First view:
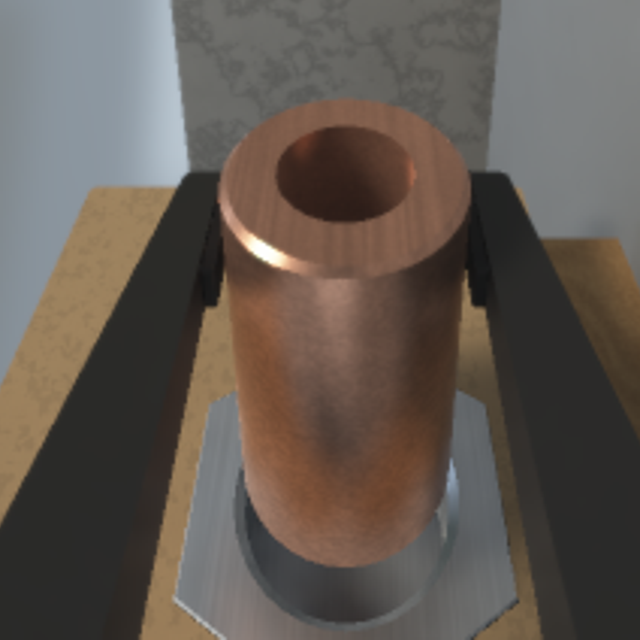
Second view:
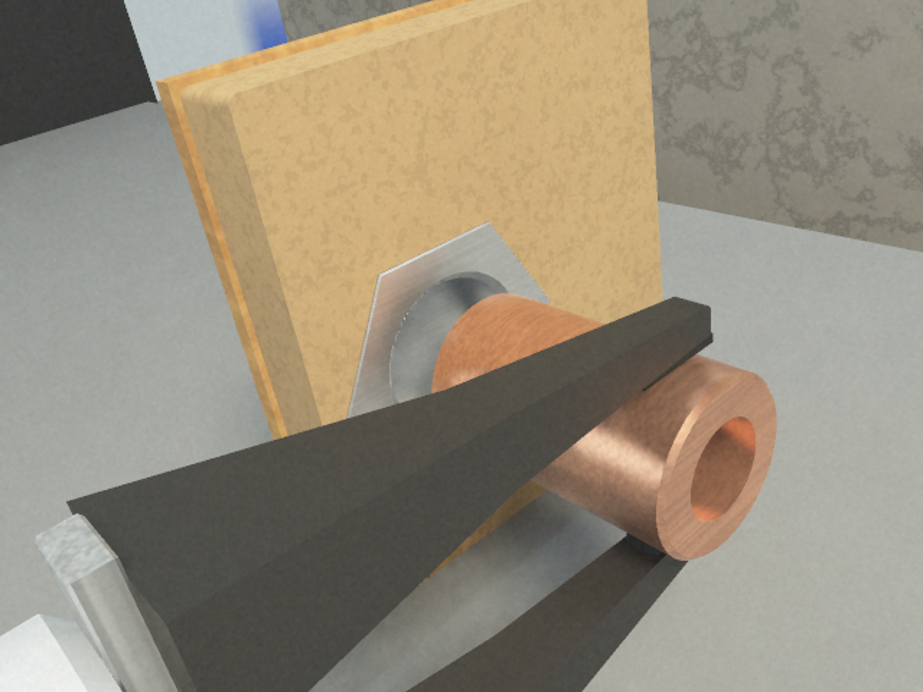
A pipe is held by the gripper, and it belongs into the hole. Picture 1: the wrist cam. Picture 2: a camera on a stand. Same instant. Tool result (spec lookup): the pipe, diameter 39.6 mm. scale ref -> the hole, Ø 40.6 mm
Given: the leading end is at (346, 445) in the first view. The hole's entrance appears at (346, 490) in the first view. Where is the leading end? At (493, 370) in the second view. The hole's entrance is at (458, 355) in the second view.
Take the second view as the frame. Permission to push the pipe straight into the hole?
Yes. It's lined up and straight, so guide it straight in.
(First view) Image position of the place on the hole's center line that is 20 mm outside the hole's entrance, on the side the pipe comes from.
(346, 423)
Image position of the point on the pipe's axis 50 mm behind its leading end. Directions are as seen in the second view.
(656, 440)
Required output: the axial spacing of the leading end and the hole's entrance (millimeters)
13.4 mm
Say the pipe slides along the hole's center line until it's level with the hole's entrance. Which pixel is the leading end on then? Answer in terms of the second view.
(458, 354)
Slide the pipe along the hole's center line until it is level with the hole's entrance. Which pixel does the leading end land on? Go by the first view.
(346, 489)
